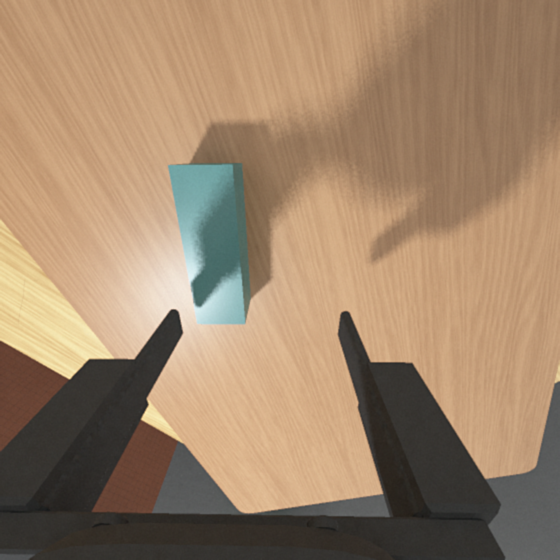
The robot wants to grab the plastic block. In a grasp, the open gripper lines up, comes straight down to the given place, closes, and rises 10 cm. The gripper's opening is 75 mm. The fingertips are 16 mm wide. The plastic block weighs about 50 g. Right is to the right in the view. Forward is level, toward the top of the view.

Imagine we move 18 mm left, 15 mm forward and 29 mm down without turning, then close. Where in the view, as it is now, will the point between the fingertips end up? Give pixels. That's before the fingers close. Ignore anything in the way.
[231, 268]

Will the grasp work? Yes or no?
Yes
